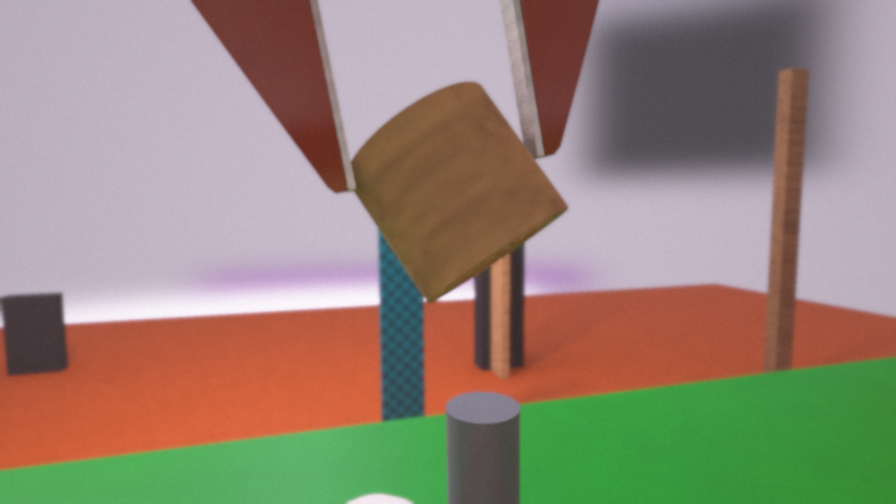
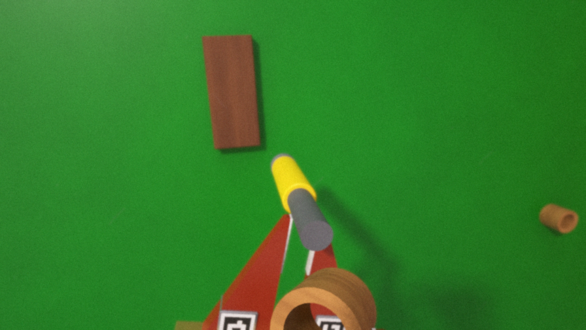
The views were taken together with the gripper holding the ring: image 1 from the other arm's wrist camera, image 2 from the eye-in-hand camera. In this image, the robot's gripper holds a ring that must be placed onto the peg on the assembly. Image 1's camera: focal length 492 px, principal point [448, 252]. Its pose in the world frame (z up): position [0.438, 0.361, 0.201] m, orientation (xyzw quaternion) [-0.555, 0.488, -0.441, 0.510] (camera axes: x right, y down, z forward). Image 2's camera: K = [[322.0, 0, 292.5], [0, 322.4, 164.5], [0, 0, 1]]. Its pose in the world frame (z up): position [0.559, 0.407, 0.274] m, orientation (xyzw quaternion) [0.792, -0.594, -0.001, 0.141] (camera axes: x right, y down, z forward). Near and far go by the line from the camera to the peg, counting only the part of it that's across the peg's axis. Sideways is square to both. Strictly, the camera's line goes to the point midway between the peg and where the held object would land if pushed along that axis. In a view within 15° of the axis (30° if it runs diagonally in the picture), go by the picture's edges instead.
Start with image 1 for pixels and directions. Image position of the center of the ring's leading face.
[498, 257]
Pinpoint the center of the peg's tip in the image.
[482, 406]
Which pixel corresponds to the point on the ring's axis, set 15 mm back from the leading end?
[438, 170]
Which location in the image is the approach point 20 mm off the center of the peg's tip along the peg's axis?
[481, 287]
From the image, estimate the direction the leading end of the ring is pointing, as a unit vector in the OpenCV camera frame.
[0.56, 0.82, -0.11]
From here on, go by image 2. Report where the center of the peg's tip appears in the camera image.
[317, 236]
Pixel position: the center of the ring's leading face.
[336, 307]
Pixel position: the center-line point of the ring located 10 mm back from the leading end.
[326, 320]
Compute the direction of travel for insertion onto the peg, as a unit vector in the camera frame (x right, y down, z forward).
[-0.15, -0.25, 0.96]
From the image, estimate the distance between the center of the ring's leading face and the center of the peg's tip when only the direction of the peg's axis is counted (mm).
26.2
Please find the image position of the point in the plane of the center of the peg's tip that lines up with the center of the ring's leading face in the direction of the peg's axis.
[316, 260]
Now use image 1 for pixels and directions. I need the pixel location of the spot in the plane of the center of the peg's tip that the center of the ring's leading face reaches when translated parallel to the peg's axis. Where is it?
[499, 435]
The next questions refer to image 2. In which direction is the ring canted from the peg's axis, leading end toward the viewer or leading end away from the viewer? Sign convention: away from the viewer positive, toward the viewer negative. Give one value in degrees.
29.6
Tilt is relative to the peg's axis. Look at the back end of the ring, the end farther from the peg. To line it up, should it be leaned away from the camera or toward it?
Away
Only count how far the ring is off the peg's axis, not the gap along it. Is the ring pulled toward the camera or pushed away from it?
pushed
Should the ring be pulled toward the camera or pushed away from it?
pulled
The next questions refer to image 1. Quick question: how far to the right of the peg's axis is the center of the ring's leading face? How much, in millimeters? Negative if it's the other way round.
2.6
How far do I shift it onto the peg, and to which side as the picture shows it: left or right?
2.6 mm to the left
